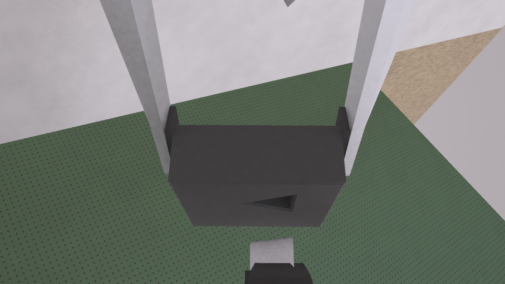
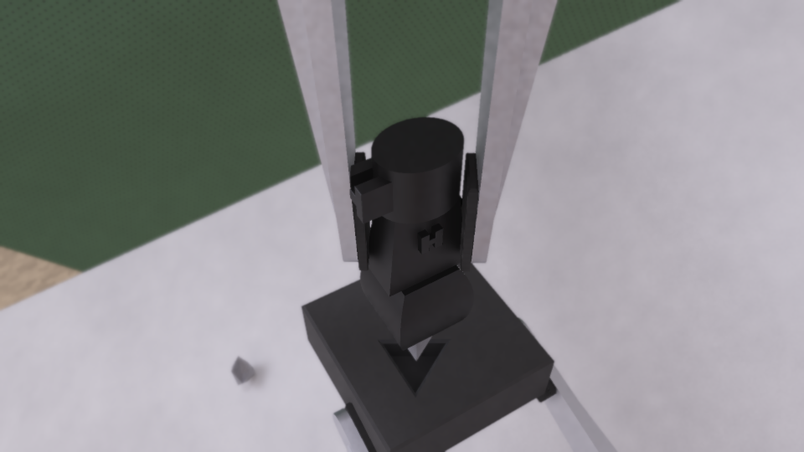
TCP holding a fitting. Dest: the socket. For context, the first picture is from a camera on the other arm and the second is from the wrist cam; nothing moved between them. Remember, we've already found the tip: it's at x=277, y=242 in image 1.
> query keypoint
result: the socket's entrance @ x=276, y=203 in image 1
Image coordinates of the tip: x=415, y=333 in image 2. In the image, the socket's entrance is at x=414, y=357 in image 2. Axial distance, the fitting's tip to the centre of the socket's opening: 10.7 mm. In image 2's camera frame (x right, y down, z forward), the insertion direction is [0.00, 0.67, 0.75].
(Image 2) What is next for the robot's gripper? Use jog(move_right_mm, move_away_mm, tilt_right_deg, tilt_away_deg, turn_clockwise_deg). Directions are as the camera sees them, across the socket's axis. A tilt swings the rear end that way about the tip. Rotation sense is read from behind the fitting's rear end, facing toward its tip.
jog(-0.1, 0.2, 0, 0, 0)
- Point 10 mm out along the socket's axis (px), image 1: x=277, y=239
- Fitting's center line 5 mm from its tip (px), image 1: x=277, y=261
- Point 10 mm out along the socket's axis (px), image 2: x=415, y=333
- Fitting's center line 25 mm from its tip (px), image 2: x=416, y=260
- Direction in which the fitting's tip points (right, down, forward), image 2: [0.01, 0.66, 0.75]
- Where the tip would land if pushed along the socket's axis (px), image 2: x=415, y=358
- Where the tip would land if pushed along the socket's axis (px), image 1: x=276, y=203
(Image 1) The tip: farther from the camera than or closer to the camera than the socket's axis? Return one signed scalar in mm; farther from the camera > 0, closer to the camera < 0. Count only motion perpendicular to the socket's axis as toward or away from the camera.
-0.2
